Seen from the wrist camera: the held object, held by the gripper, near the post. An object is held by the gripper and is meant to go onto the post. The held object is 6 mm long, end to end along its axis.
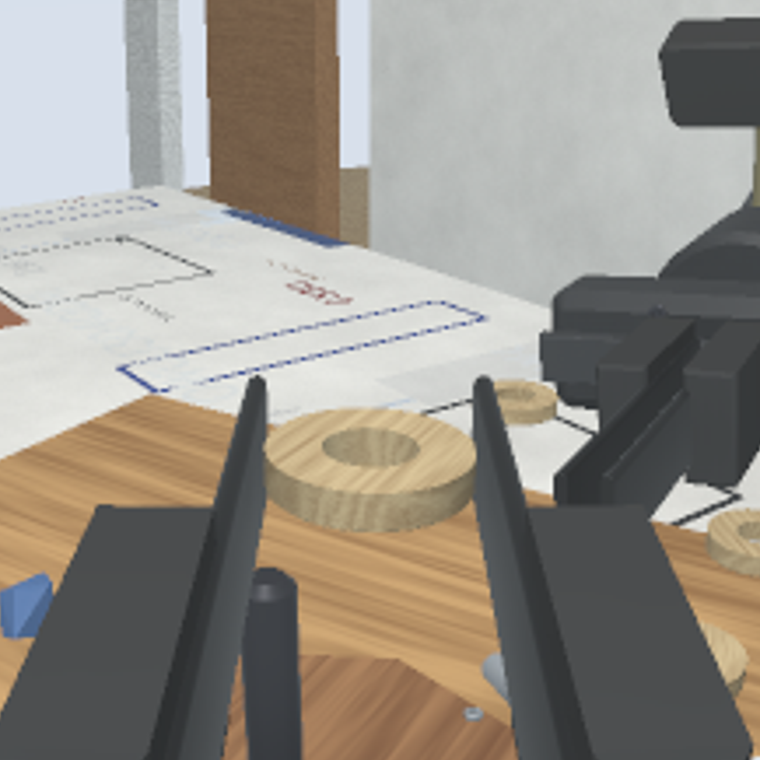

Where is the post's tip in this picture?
(266, 576)
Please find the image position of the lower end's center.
(369, 484)
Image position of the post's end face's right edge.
(285, 575)
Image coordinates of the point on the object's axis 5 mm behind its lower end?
(370, 454)
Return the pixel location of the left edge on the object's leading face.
(264, 483)
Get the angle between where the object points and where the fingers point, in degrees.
89°
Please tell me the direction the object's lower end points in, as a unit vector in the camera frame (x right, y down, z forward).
[-0.03, 0.92, 0.38]
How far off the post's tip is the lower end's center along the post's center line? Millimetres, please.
26.3 mm
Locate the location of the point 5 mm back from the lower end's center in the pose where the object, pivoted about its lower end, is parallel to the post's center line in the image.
(369, 454)
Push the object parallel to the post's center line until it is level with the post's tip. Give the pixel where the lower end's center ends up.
(369, 631)
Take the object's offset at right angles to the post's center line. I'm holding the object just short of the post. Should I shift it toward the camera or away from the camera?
I should shift it away from the camera.
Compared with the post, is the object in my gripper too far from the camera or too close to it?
It's too close to the camera.
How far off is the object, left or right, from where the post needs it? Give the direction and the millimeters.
17.2 mm right
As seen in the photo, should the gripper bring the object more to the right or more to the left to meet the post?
It should bring it more to the left.
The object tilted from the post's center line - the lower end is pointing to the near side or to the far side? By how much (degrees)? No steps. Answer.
Far side, 1°
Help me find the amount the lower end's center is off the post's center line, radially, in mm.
25.9 mm
